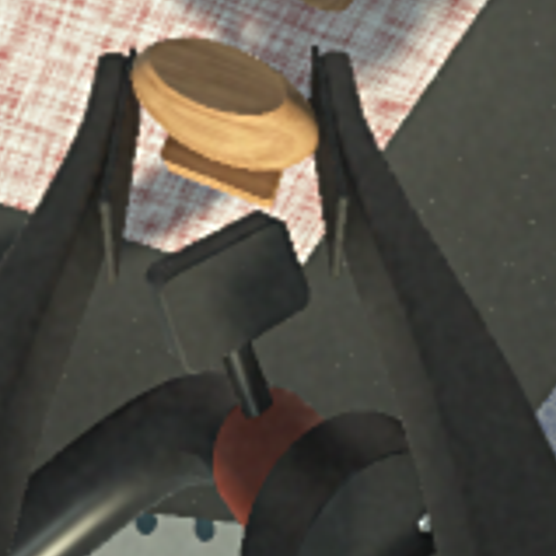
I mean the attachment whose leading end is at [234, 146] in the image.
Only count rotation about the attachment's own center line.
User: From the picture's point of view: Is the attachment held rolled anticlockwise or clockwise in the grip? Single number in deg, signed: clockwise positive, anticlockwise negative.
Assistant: +21.9
